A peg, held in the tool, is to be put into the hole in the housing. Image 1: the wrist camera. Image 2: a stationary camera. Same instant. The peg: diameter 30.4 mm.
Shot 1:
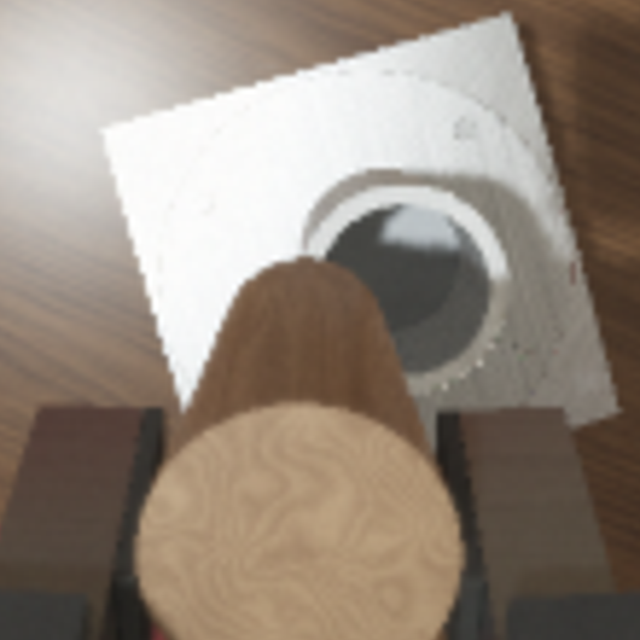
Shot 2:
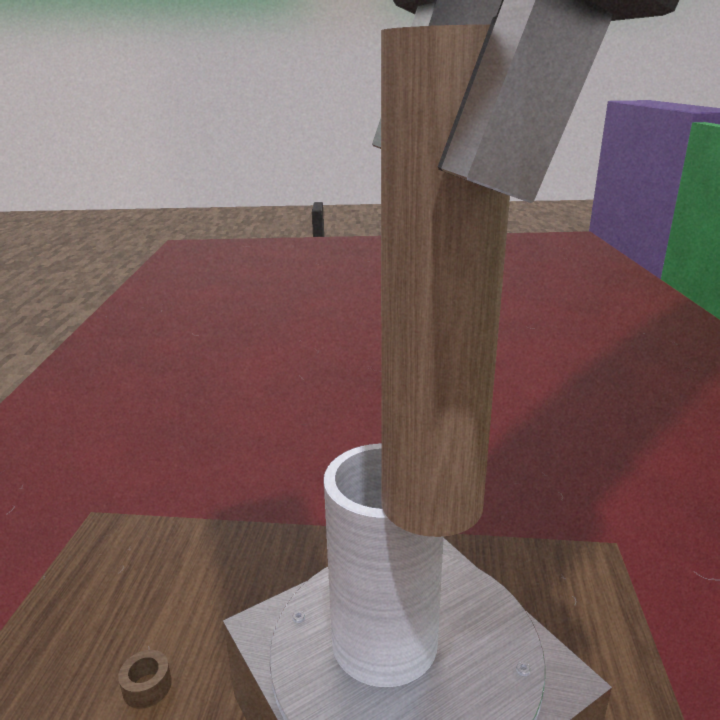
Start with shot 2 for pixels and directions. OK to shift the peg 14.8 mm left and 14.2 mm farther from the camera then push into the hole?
Yes. It's already straight, so go ahead.
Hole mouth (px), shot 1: [403, 291]
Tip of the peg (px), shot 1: [303, 338]
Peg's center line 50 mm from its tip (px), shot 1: [302, 394]
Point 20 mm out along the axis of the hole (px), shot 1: [412, 306]
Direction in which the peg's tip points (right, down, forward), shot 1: [0.01, 0.04, 1.00]
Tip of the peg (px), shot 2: [431, 502]
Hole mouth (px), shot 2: [384, 476]
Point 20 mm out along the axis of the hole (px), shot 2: [385, 423]
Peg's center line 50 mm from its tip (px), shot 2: [438, 351]
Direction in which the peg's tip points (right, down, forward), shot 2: [0.02, 0.90, 0.43]
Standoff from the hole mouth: 1.6 mm
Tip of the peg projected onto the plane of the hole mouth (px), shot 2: [431, 506]
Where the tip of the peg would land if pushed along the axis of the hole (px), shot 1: [303, 336]
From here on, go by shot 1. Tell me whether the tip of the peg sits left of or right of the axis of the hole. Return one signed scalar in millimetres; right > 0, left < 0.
-18.6
